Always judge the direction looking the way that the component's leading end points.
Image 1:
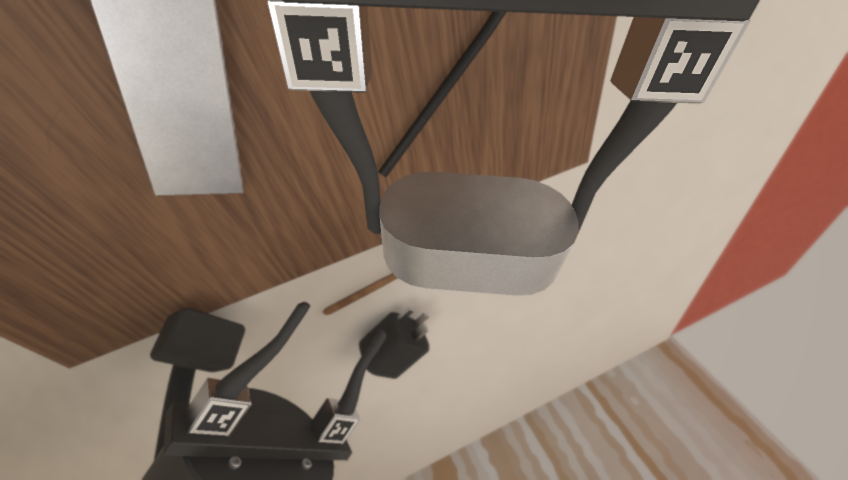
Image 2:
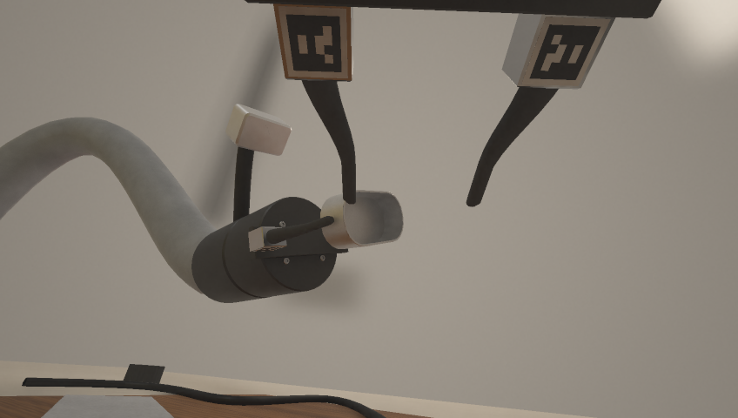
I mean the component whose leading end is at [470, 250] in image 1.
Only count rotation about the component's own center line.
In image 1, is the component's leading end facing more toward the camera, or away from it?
Away
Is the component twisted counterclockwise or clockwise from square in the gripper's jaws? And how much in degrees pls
4° clockwise
